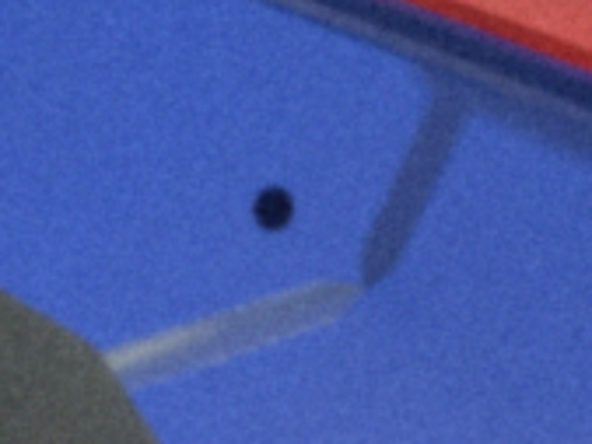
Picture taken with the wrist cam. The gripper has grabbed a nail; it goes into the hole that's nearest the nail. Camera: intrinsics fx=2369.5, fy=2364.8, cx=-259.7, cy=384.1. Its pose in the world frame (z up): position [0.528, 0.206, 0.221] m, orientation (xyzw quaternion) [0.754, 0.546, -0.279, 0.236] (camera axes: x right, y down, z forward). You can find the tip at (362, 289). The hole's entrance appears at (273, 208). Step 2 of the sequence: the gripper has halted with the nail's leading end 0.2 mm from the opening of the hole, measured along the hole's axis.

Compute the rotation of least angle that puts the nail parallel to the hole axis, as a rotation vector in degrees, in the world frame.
[-6, -7, 0]
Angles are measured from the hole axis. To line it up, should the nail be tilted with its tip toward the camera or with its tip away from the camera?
Tilt it 3° with its tip away from the camera.
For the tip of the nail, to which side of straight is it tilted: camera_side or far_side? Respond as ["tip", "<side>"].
["tip", "camera_side"]
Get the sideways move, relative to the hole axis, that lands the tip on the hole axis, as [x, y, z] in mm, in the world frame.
[-6.8, -4.3, 0.0]
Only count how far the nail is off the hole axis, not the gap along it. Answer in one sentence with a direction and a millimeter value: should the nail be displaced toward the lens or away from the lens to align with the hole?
It should be displaced 6.2 mm away from the lens.
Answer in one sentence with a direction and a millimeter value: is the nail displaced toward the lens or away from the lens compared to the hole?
It is displaced 6.2 mm toward the lens.
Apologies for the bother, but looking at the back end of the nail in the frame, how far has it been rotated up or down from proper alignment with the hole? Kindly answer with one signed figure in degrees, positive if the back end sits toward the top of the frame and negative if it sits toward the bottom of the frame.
-9°
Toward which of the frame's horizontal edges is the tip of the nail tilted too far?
Toward the top edge
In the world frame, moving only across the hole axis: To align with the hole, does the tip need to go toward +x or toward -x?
-x
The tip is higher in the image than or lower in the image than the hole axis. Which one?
lower
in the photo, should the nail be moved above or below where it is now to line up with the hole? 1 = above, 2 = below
1
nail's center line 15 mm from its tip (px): (223, 335)
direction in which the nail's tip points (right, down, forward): [0.71, -0.20, 0.68]
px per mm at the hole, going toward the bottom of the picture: 15.9
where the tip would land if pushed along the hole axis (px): (364, 289)
